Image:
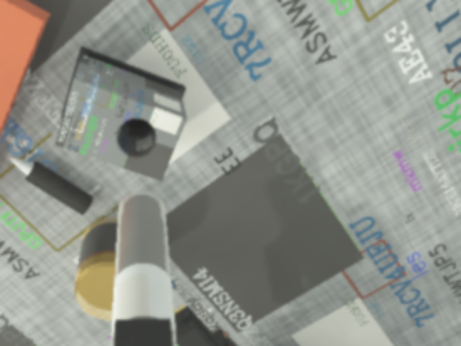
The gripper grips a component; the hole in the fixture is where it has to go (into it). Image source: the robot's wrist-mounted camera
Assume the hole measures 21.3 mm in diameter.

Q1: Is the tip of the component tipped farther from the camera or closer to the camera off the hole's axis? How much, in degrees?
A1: 2° closer
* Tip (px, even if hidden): (141, 210)
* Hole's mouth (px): (136, 138)
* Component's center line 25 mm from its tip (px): (142, 242)
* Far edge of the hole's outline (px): (137, 157)
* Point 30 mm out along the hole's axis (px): (136, 159)
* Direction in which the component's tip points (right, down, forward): [-0.02, -0.58, 0.81]

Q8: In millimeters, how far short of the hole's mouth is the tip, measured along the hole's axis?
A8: Hard to tell at this size: probably 69 to 101 mm. A closer look would help.
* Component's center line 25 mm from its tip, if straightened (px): (142, 240)
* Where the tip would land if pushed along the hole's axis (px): (140, 137)
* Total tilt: 2°
